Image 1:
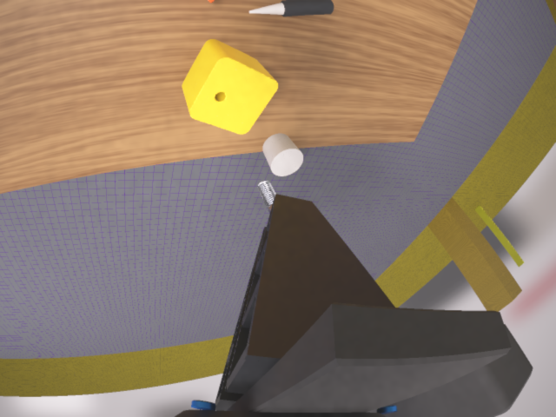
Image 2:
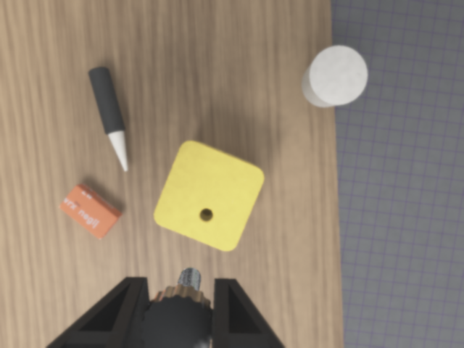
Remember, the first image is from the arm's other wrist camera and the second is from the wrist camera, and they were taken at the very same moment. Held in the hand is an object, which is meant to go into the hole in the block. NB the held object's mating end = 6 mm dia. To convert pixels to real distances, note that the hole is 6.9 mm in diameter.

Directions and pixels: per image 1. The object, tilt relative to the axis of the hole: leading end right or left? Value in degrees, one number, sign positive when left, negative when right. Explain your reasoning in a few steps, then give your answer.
Leading end at x=263, y=185
10 mm back along its center line: x=272, y=202
If it were straight, that would be at x=272, y=202
The difference has a component of 0.0 px left
At about 2.47 px/mm, that's 0.0 / 2.47 = 0.0 mm
Its back end leans asin(0.0 / 10) = 0° that way
Final answer: 0
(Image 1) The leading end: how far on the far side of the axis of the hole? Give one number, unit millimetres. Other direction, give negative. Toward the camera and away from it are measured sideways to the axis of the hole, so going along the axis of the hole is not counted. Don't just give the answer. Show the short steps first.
Leading end at x=263, y=185, hole at x=220, y=97
Gap along the axis ≈ 82.9 mm
Pushed straight in, it lands at x=219, y=97
Its miss has a component of 0.6 px closer to the camera
Scale that way ≈ 1.35 px/mm
Offset = 0.6 / 1.35 = 0.4 mm
Final answer: -0.4
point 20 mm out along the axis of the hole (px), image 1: x=228, y=112
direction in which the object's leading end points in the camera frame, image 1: [-0.37, -0.72, 0.59]
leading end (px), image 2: x=190, y=277
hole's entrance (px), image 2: x=206, y=214
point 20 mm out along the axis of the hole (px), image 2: x=204, y=223
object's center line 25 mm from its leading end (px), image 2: x=178, y=324
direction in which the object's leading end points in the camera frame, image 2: [-0.01, -0.07, 1.00]
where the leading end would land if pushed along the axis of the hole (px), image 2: x=206, y=216
